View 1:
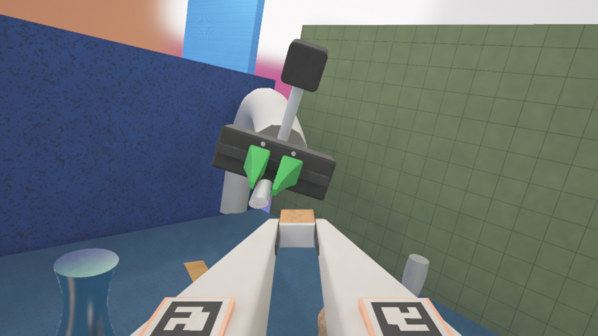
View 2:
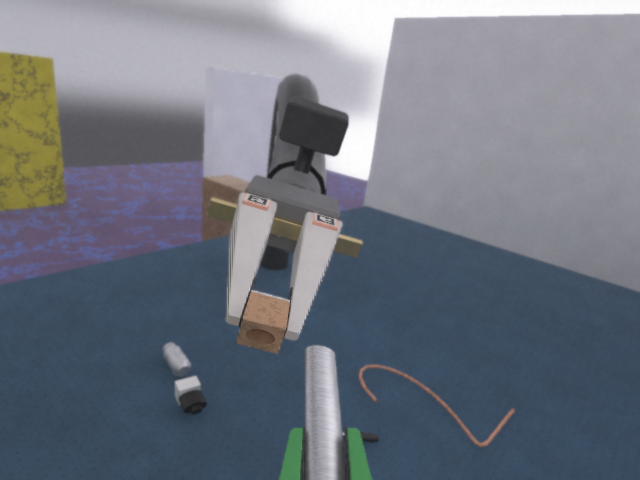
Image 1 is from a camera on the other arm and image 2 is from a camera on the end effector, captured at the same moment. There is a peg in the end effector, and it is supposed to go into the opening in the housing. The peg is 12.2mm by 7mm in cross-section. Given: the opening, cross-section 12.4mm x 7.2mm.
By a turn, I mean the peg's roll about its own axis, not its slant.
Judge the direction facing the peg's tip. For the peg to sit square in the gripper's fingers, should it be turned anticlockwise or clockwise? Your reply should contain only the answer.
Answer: Clockwise
